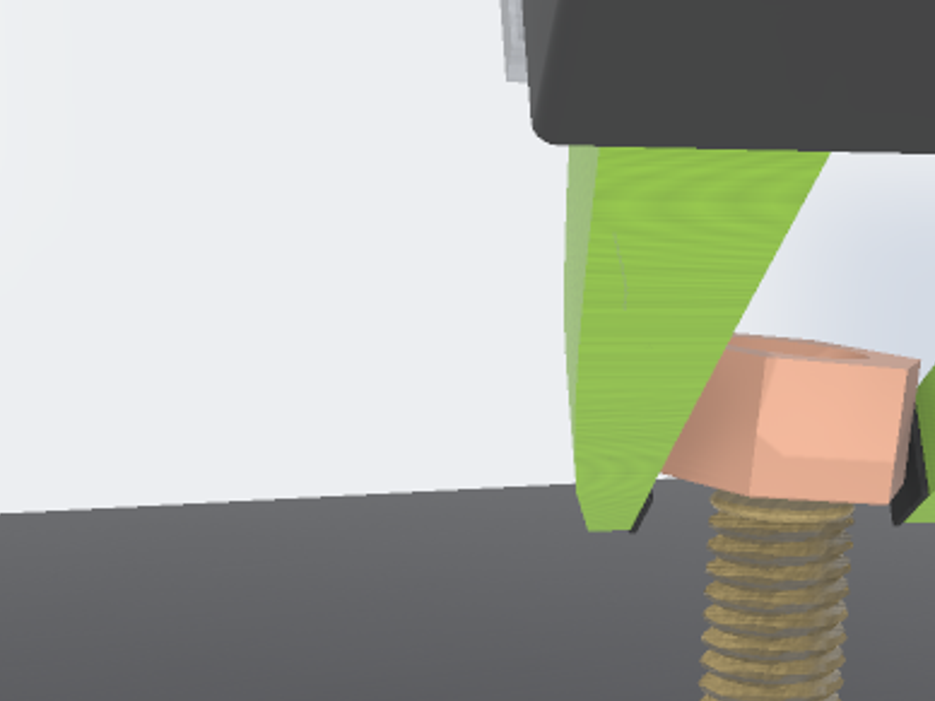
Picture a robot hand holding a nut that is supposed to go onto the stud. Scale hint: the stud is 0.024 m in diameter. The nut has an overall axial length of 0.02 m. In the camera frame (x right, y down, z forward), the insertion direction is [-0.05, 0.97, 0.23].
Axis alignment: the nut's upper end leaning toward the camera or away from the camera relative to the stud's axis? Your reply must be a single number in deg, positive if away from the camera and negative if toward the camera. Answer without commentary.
1
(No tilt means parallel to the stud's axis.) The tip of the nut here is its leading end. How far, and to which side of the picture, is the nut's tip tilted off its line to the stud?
4° to the left
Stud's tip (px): (782, 496)
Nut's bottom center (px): (775, 477)
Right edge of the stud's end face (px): (850, 500)
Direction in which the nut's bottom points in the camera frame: [-0.11, 0.97, 0.22]
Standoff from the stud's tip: 3.5 mm
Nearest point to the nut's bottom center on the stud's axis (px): (783, 475)
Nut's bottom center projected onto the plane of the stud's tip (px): (773, 498)
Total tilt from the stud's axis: 4°
